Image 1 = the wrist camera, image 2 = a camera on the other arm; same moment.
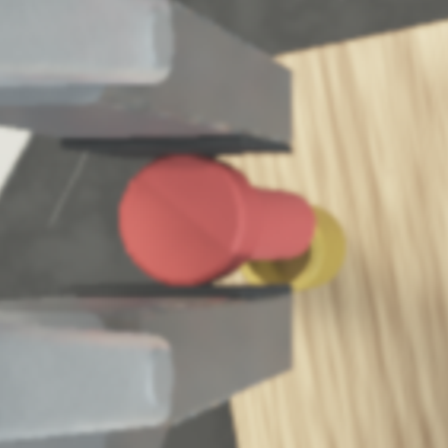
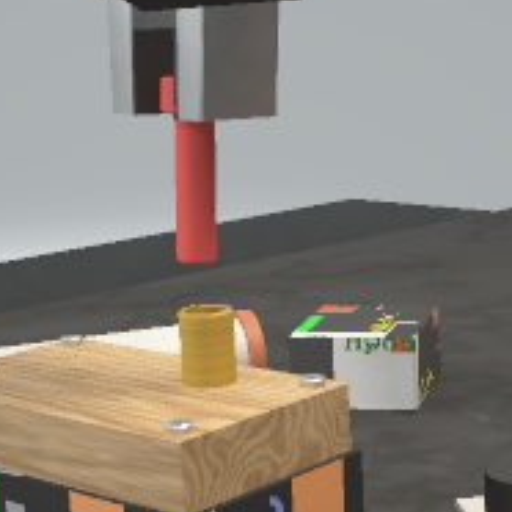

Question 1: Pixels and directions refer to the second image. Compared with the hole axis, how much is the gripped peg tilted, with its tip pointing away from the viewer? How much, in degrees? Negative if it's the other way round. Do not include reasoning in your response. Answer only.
0

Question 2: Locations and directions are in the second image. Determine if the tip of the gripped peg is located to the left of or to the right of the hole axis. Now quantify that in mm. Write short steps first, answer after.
Tip at (197, 260), hole at (205, 309)
Gap along the axis ≈ 11.9 mm
Pushed straight in, it lands at (200, 314)
Its miss has a component of 5.3 px to the left
Scale that way ≈ 4.57 px/mm
Offset = 5.3 / 4.57 = 1.2 mm
Answer: 1.2 mm left

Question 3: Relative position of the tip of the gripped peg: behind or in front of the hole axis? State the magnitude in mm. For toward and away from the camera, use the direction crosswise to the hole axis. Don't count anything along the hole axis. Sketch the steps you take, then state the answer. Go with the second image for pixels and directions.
The second image: tip at (197, 260), hole at (205, 309)
The first image: tip at (284, 224), hole at (277, 249)
Let g be the gap along the axis, d the offset away from the second image's camera, and s the offset to the right in the second image
s ≈ -1.2 mm
In the second image it looks 10.6 mm out along the axis: 0.98 g + 0.2 d = 10.6
In the first image it looks -3.1 mm across the axis (down is positive): 0.74 d - 0.67 s = -3.1
Solving: g = 11.9 mm, d = -5.3 mm
Answer: 5.3 mm in front

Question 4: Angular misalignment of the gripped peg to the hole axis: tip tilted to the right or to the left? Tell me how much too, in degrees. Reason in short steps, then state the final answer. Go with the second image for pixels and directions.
Tip at (197, 260)
20 mm back along its center line: (195, 166)
If it were straight, that would be at (191, 167)
The difference has a component of 4.3 px to the right
At about 4.72 px/mm, that's 4.3 / 4.72 = 0.9 mm
Its back end leans asin(0.9 / 20) = 3° that way, so its tip points to the left
Answer: 3° left

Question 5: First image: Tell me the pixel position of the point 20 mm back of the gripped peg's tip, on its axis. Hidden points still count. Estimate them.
(235, 221)

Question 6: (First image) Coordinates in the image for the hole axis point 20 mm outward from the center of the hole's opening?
(237, 254)

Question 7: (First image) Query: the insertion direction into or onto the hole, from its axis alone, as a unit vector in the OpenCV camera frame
[0.27, -0.03, 0.96]

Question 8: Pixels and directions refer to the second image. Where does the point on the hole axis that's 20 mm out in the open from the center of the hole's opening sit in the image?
(199, 219)

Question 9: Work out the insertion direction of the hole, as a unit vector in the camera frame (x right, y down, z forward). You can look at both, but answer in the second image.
[0.06, 0.97, 0.25]

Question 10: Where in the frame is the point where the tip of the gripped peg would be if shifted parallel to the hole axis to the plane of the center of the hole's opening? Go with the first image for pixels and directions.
(305, 222)

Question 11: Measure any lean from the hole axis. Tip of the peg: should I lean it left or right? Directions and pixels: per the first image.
Left.

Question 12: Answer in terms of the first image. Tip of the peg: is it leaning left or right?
Right.

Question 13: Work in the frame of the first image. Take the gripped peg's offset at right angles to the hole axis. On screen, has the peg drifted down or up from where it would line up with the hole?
Up

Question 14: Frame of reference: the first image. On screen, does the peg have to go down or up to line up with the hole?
Down
